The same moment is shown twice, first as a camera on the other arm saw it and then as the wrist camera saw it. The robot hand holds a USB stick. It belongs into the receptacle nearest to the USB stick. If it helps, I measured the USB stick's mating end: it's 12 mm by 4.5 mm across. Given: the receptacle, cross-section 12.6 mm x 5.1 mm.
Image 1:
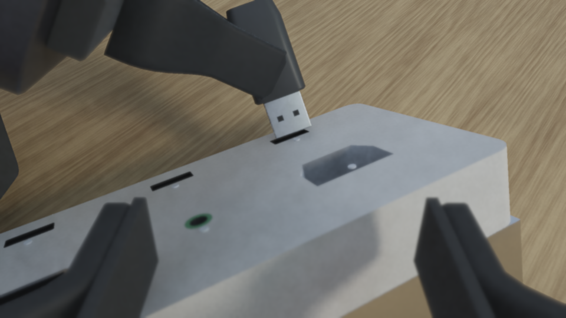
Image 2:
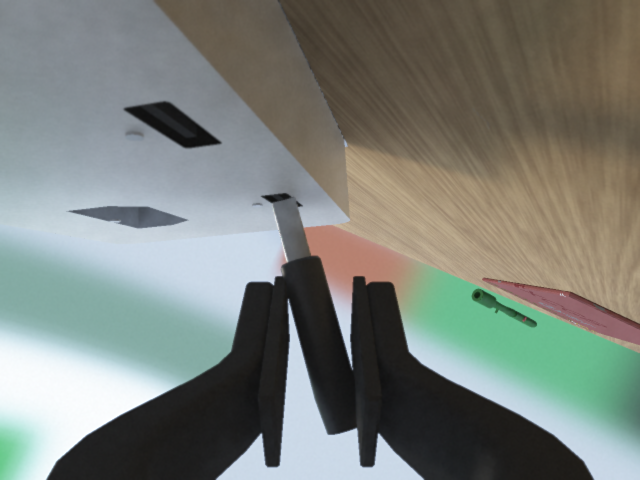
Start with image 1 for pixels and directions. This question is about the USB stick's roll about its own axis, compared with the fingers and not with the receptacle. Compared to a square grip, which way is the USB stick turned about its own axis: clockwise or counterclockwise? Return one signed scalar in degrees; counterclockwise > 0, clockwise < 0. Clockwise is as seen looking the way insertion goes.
-2

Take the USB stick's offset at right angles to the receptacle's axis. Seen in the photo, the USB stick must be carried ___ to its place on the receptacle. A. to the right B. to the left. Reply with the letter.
B

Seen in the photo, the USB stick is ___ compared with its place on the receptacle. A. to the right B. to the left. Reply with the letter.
A

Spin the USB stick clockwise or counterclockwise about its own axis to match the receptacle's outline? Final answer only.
Counterclockwise

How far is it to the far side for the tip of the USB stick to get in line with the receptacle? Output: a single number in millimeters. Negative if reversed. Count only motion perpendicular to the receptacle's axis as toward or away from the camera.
0

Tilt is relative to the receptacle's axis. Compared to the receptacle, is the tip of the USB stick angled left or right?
Right.

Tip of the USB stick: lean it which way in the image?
Left

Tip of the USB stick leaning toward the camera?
Yes

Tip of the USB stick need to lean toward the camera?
No
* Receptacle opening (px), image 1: (289, 136)
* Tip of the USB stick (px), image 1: (293, 132)
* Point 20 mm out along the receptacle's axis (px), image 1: (275, 76)
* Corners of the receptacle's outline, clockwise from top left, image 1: (269, 141), (303, 128), (310, 131), (275, 144)
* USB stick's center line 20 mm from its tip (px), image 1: (272, 72)
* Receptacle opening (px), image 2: (283, 201)
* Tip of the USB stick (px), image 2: (284, 208)
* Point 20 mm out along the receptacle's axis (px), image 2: (288, 304)
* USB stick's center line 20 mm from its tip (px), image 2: (311, 306)
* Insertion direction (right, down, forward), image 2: [-0.06, -0.99, 0.14]
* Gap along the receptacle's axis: 1 mm
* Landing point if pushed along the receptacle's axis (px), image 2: (284, 203)
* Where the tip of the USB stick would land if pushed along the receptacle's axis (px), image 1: (294, 135)

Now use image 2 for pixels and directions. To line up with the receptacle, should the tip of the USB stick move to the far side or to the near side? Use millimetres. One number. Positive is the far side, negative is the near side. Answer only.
-2

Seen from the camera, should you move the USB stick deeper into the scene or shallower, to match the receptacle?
Shallower
